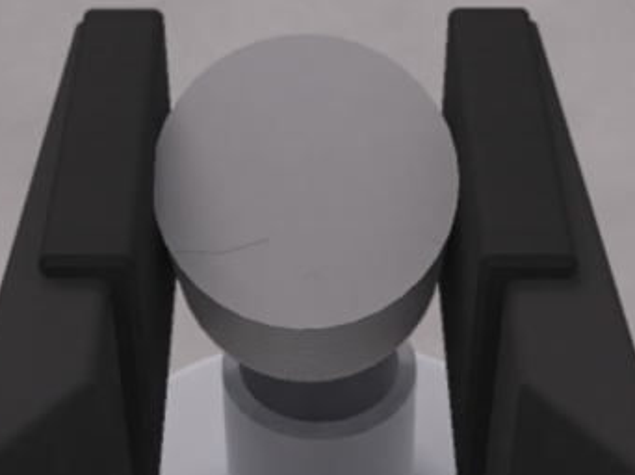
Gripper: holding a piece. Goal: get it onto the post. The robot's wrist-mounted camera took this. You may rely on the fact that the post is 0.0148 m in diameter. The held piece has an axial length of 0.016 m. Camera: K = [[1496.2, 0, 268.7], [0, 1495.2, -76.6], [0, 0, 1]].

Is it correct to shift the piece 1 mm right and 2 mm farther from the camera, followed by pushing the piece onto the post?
No. That move goes the wrong way. Tilt the piece's back end 33° farther from the camera, pivoting on its leading end. Shift the piece 1 mm right and 2 mm closer to the camera. Then slide it straight on.
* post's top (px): [318, 360]
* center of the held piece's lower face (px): [308, 245]
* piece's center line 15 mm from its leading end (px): [305, 181]
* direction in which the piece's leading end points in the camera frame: [0.04, 0.47, 0.88]
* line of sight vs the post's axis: 45°
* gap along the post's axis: 10 mm
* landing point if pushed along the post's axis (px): [309, 341]
